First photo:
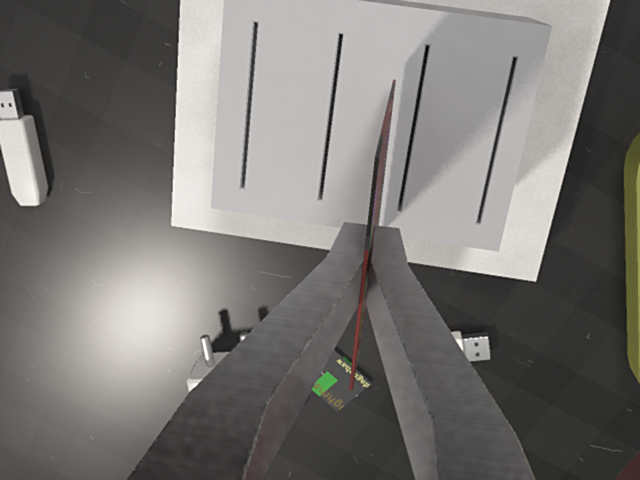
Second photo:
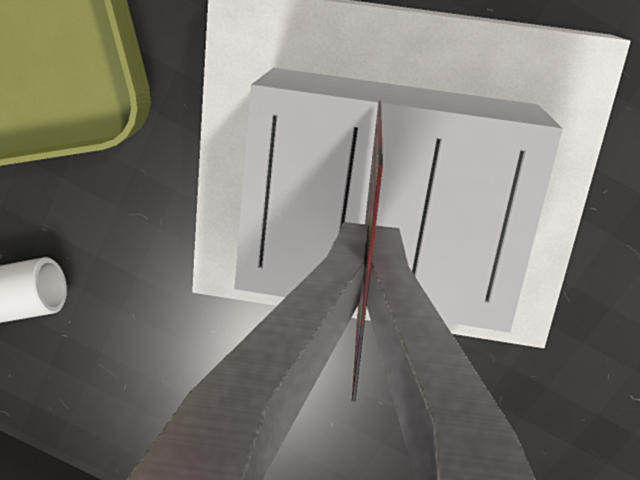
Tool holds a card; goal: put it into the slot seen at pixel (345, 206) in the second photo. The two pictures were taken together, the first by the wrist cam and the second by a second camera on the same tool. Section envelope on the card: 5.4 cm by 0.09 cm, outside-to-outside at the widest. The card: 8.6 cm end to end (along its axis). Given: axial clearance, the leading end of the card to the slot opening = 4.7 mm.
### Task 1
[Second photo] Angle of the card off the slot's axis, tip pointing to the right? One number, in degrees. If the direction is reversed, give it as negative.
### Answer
-1.4

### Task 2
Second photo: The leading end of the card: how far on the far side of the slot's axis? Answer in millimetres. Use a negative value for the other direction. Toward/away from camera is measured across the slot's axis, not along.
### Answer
-10.7

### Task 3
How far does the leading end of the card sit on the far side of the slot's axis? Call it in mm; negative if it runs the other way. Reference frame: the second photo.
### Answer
-10.7

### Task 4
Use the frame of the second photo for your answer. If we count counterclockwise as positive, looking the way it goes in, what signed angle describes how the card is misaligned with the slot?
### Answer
2.3°

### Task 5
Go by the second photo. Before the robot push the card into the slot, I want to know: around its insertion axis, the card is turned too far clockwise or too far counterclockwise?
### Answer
Too far counterclockwise

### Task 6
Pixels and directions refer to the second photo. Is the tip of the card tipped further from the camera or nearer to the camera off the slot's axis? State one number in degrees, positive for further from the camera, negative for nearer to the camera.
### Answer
1.8

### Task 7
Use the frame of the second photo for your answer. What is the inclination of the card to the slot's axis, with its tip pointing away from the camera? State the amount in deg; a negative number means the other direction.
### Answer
1.8
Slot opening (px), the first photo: [412, 132]
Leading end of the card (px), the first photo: [384, 164]
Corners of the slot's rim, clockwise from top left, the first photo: [425, 48], [429, 49], [401, 209], [397, 208]
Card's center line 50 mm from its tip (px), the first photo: [374, 220]
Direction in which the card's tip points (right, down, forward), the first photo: [0.14, -0.39, 0.91]
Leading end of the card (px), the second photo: [370, 184]
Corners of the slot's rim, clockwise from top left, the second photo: [353, 130], [357, 130], [336, 276], [333, 275]
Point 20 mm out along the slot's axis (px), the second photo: [340, 226]
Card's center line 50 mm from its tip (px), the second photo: [368, 234]
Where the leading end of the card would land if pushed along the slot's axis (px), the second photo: [371, 180]
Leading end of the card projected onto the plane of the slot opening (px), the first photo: [384, 160]
